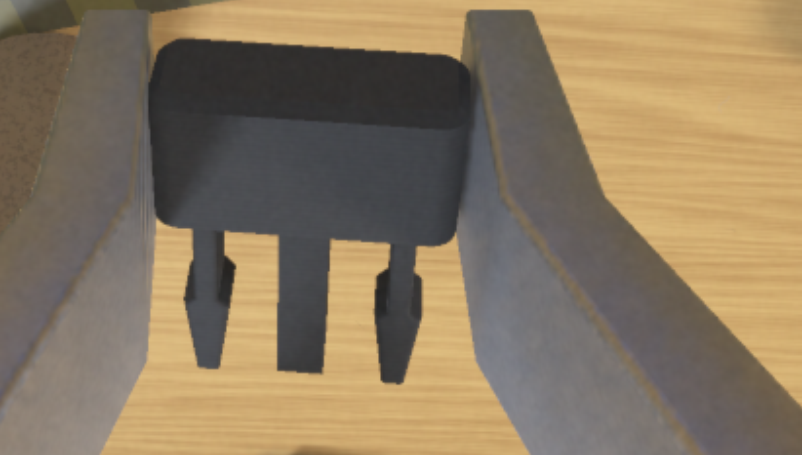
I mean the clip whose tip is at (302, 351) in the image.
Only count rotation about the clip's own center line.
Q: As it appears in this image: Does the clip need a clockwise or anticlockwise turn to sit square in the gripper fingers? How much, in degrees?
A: Anticlockwise, 6°

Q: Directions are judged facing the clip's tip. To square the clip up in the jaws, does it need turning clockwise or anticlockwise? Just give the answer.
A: Clockwise

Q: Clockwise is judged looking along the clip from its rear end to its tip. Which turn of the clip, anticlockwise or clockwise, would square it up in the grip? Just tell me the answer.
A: Anticlockwise

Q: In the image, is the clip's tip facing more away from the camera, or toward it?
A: Away
